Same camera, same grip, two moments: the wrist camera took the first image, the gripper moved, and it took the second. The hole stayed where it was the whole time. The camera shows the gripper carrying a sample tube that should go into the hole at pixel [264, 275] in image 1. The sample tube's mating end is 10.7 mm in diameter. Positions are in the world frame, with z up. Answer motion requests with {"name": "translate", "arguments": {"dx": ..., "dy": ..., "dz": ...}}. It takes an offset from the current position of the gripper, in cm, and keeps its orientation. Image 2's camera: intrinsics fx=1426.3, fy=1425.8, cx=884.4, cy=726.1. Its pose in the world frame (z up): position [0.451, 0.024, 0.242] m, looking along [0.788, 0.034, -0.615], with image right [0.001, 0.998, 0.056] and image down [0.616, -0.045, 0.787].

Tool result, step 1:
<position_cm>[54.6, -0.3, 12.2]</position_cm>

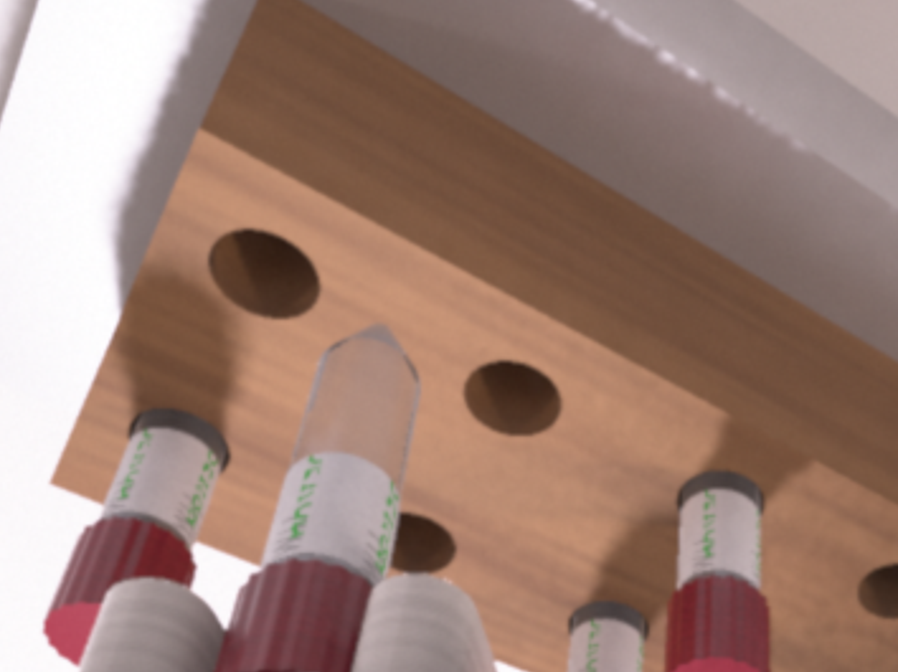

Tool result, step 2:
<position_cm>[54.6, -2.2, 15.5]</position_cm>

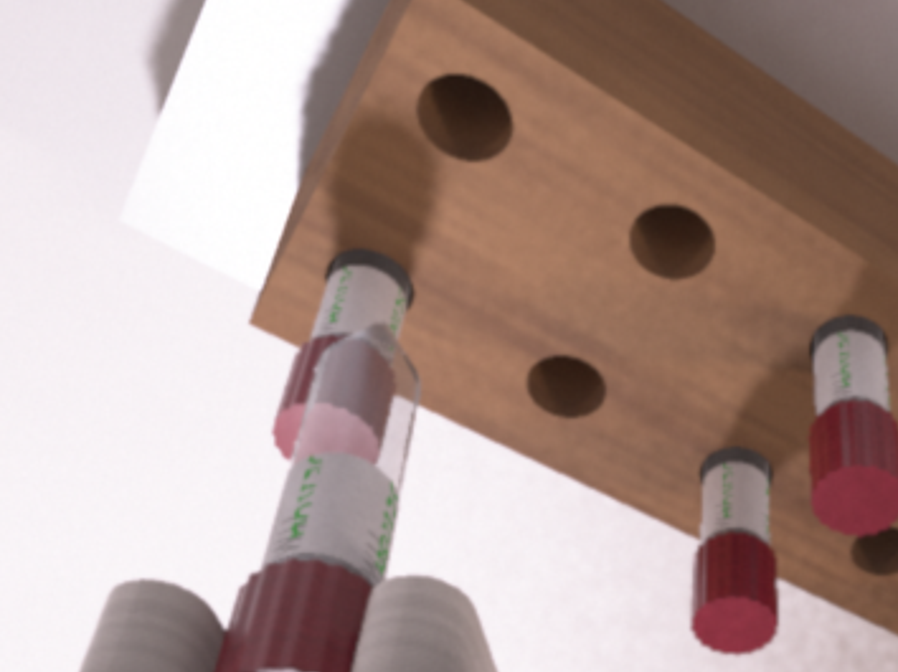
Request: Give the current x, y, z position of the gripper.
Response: [54.6, -2.2, 15.5]
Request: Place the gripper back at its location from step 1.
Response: {"name": "translate", "arguments": {"dx": 0.0, "dy": 1.9, "dz": -3.3}}
